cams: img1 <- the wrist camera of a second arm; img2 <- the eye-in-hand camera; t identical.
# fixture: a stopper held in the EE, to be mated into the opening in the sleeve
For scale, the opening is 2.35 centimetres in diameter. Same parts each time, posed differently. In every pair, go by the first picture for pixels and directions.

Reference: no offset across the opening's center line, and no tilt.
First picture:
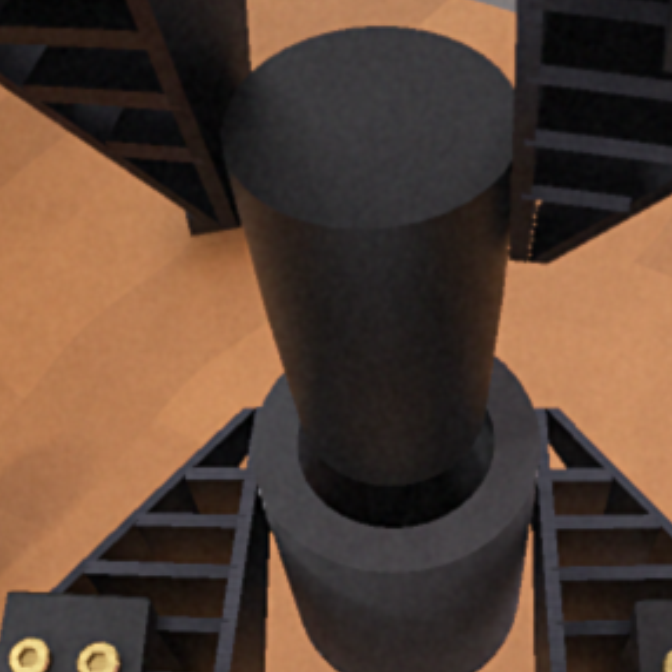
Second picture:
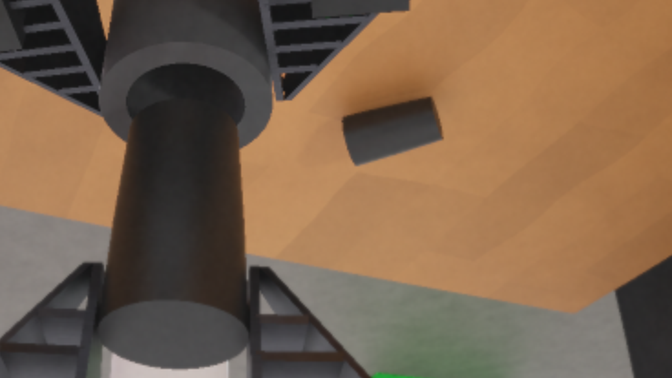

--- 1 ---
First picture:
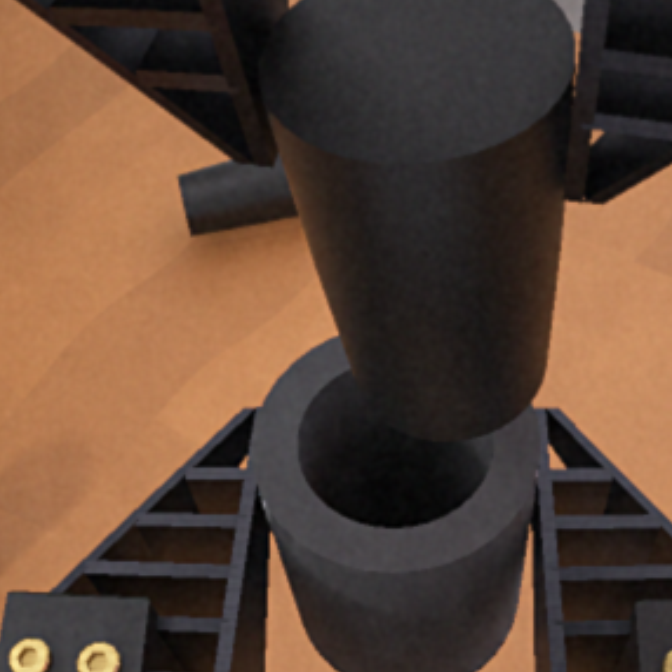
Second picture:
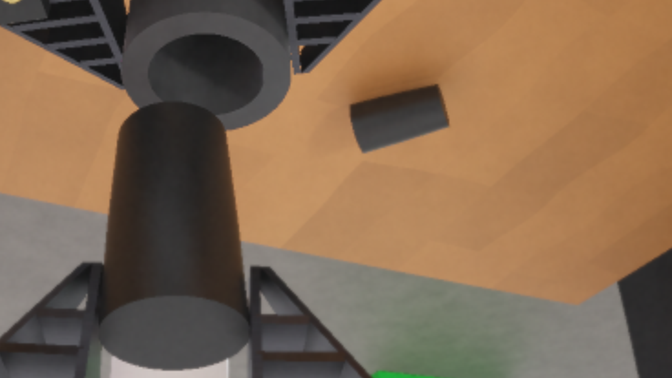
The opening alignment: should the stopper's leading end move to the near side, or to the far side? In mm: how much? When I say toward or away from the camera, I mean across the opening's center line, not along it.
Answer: 1.3 mm to the near side
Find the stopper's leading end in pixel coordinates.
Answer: [450, 356]
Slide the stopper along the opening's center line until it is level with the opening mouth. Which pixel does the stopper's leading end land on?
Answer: [450, 428]

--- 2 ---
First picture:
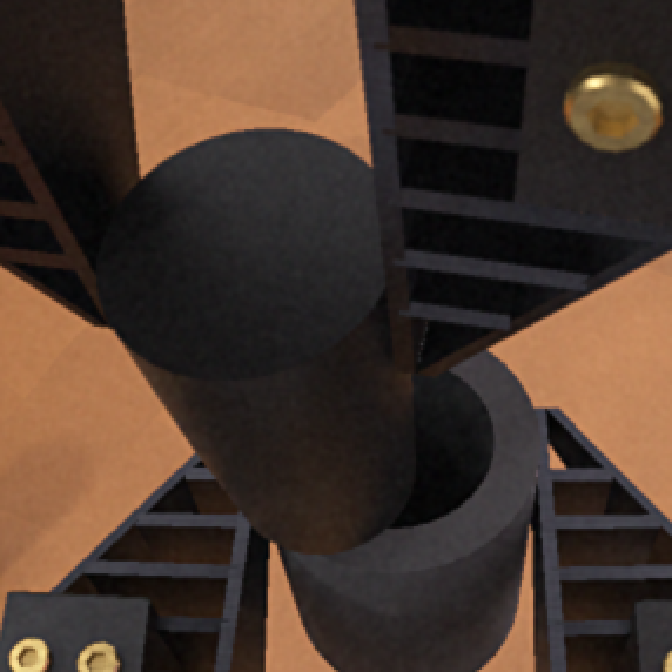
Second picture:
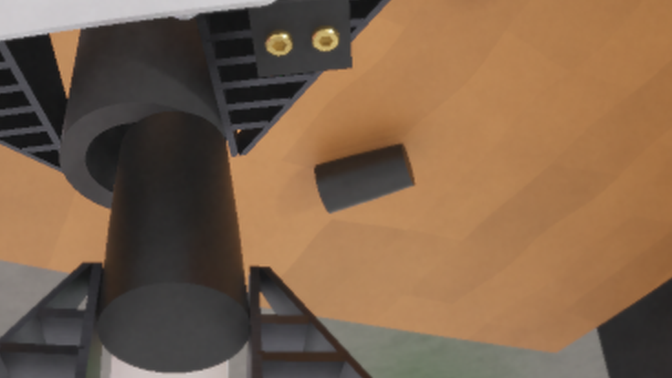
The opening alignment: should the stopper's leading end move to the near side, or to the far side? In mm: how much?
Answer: 4.7 mm to the far side
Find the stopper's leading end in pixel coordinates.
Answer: [323, 467]
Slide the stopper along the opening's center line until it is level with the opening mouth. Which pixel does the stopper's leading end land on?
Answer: [326, 483]

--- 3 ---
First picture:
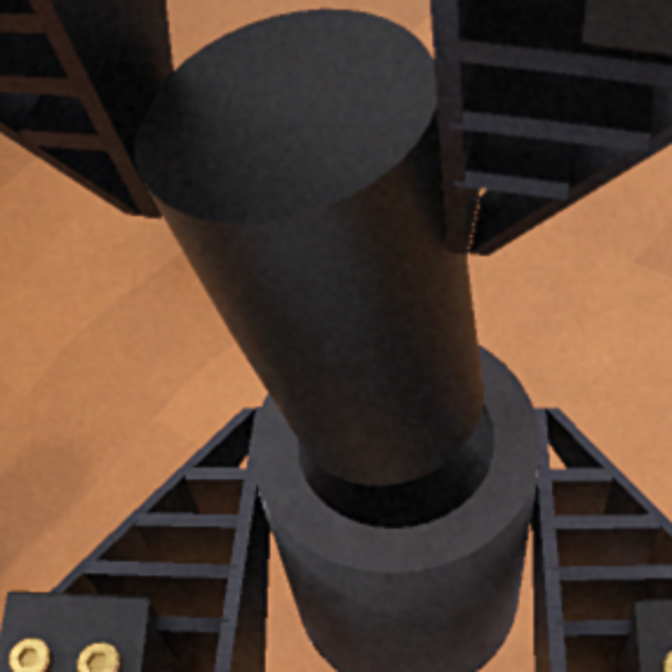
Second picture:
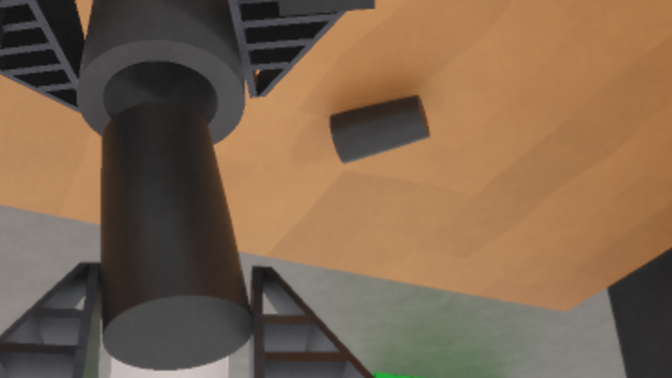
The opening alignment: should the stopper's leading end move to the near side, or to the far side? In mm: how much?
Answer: 2.0 mm to the far side
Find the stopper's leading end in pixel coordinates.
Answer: [387, 399]
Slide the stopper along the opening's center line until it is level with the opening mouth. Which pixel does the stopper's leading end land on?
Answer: [392, 454]

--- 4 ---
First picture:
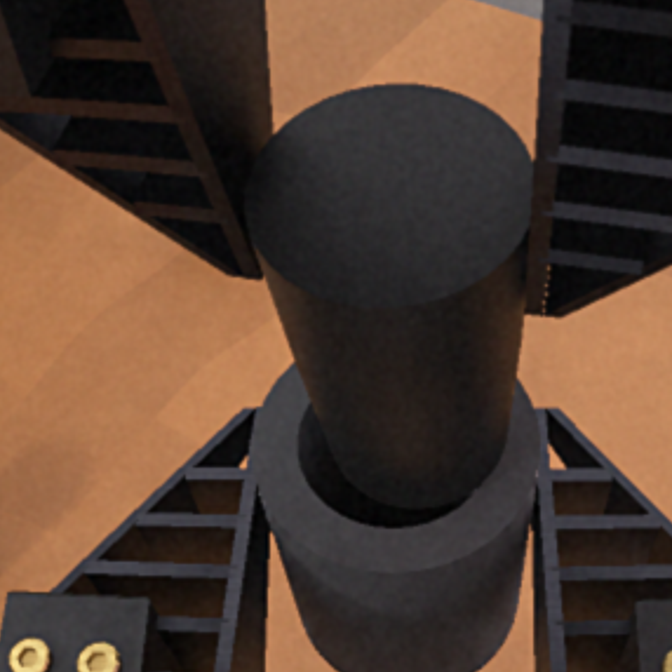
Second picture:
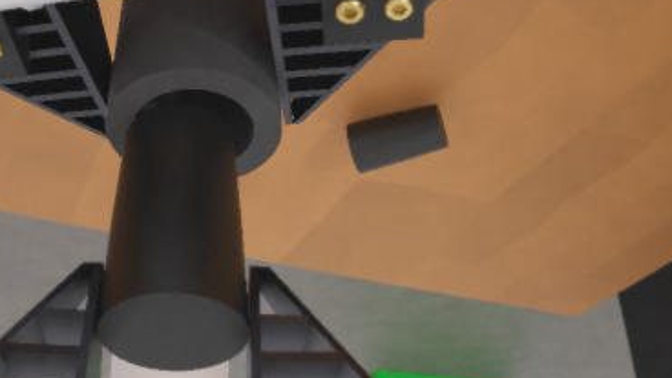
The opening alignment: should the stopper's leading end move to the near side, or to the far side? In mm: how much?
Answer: 0.2 mm to the near side
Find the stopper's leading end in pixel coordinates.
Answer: [418, 426]
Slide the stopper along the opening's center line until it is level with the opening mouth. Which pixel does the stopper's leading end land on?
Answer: [418, 436]
